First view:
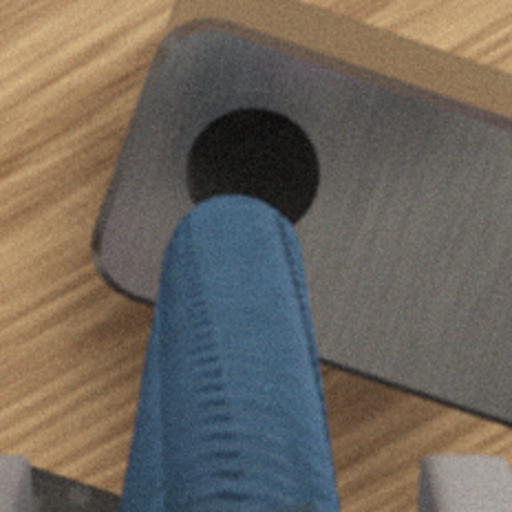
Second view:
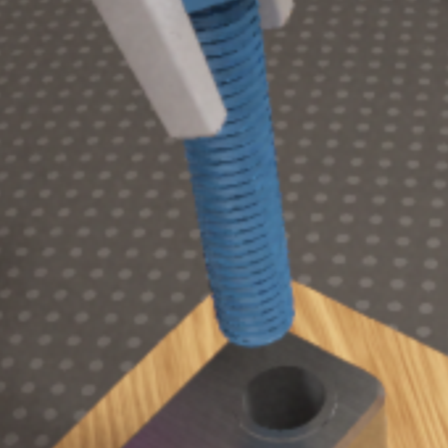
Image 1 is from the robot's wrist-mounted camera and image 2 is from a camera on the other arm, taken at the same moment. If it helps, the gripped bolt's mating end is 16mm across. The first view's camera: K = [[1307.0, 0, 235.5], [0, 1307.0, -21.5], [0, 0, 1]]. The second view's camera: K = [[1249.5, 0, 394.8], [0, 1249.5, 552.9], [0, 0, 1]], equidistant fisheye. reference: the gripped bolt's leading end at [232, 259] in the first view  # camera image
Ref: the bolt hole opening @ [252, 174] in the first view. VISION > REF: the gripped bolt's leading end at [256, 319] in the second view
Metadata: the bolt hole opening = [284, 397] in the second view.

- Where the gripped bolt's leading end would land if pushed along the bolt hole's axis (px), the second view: [266, 384]
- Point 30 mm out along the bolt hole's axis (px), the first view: [256, 243]
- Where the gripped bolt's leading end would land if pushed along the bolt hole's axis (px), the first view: [233, 210]
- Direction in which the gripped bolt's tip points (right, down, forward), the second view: [0.02, 0.53, 0.85]
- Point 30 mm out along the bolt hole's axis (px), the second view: [270, 298]
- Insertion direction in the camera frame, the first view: [0.00, -0.10, 0.99]
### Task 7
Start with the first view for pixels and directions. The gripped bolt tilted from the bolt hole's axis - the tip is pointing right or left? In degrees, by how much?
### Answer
0°
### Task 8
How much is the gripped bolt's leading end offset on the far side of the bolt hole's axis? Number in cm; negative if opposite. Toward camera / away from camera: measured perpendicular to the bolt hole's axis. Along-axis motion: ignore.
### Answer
0.5
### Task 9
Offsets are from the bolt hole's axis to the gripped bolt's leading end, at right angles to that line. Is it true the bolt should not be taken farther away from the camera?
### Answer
Yes
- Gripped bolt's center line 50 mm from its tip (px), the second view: [226, 122]
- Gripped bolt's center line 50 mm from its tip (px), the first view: [230, 463]
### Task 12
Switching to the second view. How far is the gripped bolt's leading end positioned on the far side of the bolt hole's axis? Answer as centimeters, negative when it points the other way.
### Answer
0.4
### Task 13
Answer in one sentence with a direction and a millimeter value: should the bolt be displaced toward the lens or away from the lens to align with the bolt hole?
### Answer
It should be displaced 4 mm toward the lens.
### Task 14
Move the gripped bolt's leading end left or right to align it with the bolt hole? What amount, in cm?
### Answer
Right, 0.3 cm
